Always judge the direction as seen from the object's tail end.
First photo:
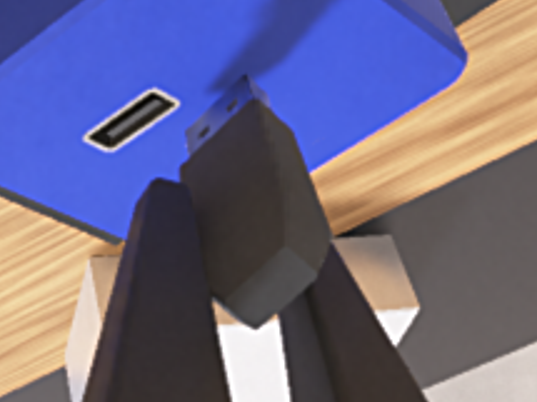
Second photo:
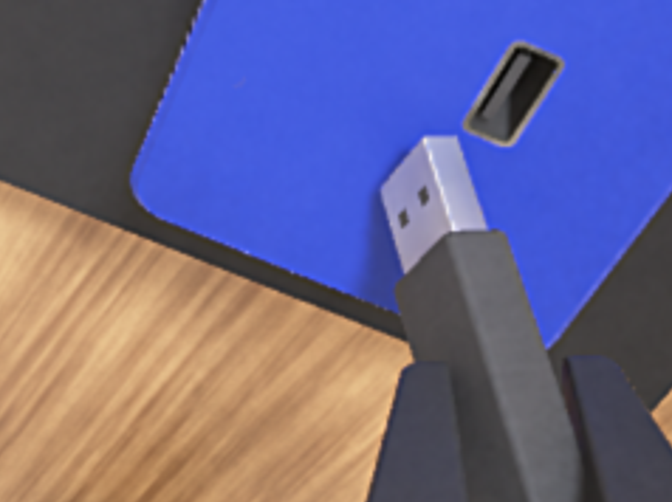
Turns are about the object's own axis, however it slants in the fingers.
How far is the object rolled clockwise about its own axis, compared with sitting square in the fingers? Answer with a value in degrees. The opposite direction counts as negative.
+23
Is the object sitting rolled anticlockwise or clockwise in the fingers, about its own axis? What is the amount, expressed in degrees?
23 degrees clockwise
